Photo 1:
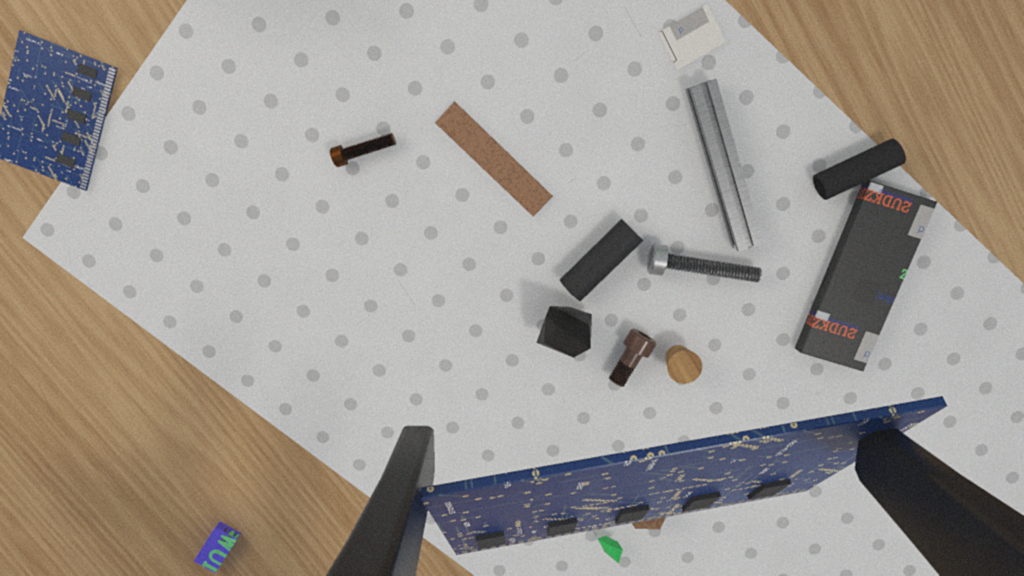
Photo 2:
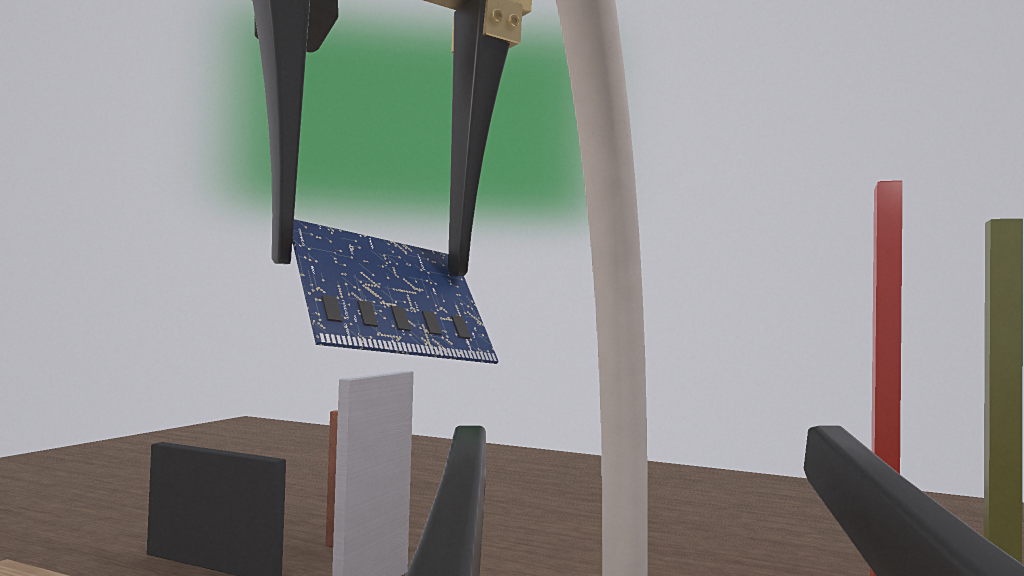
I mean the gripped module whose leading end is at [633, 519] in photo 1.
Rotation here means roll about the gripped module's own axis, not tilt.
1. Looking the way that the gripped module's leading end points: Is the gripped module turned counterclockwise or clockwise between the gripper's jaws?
Counterclockwise

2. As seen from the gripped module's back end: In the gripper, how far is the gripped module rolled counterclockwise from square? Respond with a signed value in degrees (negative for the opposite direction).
10

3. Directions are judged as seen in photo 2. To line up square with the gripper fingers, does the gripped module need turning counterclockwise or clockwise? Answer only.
Counterclockwise

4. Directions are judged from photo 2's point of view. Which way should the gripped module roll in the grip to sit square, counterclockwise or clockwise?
Counterclockwise
